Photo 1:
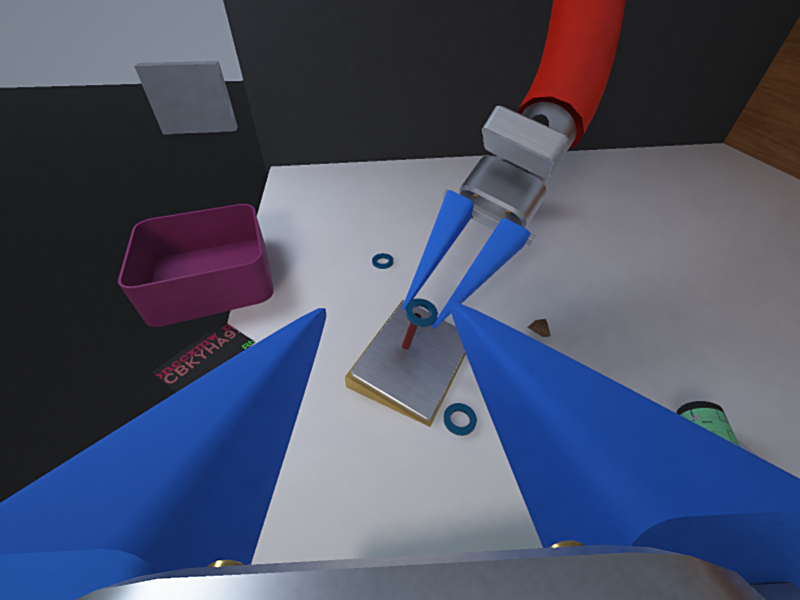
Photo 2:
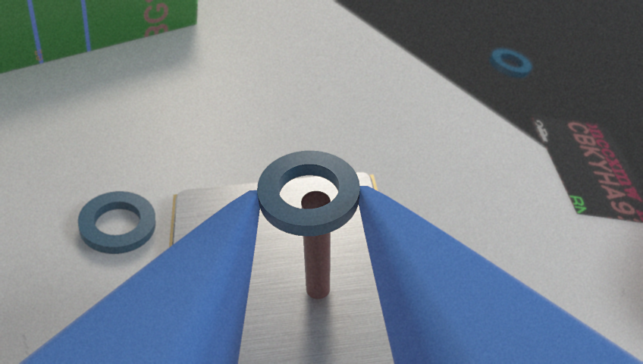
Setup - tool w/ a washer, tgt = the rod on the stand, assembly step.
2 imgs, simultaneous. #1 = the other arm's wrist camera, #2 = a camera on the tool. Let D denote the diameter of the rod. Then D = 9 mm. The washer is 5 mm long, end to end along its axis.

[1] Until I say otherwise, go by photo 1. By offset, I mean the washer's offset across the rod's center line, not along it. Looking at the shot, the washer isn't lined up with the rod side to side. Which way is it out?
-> Right
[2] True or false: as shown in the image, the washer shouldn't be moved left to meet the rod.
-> False
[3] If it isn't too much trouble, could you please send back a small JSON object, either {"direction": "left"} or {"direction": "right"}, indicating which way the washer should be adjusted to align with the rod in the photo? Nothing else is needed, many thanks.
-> {"direction": "left"}
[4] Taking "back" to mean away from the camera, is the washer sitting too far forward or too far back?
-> too far back
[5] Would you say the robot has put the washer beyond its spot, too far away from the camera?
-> Yes
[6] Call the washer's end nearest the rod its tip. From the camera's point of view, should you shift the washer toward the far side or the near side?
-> The near side
